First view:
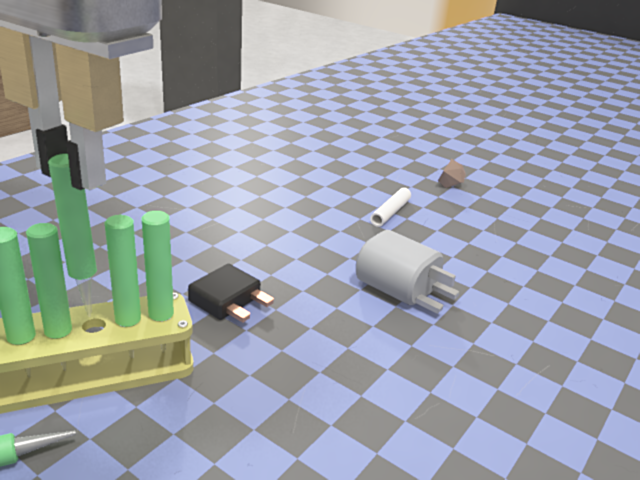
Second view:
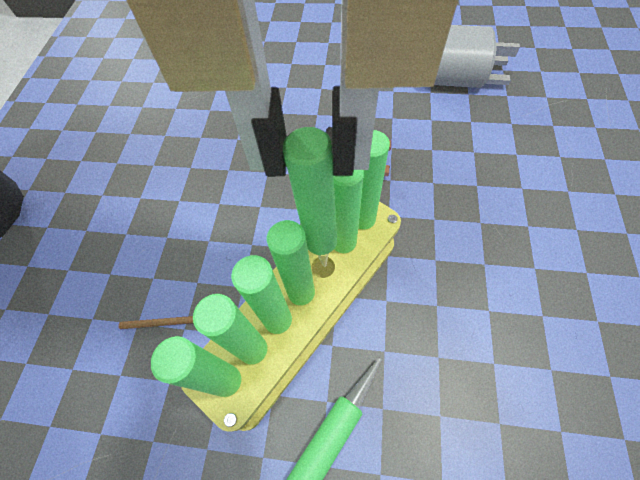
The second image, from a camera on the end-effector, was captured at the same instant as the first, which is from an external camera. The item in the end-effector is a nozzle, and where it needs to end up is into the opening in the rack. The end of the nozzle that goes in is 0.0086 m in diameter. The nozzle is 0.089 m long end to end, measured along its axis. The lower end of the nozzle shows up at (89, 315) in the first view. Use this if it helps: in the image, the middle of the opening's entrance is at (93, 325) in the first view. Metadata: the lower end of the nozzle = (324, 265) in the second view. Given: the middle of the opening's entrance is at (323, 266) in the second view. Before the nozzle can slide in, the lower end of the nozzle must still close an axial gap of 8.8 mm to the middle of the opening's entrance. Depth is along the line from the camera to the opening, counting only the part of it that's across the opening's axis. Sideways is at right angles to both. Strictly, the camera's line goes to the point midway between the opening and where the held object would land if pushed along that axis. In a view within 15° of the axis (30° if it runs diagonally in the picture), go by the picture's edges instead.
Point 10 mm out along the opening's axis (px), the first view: (92, 310)
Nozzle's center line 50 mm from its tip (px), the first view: (76, 233)
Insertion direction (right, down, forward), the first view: [-0.08, 0.86, 0.51]
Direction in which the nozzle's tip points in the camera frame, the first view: [-0.05, 0.86, 0.51]
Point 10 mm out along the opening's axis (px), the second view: (322, 259)
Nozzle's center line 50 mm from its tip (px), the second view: (317, 214)
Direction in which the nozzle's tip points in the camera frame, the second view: [0.08, 0.45, 0.89]
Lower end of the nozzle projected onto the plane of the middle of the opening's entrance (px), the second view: (325, 271)
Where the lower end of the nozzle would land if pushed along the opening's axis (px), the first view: (91, 329)
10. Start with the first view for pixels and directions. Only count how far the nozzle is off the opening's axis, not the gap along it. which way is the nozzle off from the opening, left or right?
left
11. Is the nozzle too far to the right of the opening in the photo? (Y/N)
N
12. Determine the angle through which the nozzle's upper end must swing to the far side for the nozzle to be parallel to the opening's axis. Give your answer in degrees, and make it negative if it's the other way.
-1
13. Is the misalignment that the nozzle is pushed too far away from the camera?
No
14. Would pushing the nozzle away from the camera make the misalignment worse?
No
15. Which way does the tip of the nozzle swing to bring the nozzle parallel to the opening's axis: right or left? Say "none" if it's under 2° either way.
none
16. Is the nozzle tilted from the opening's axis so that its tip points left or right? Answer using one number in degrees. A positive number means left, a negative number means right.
-1
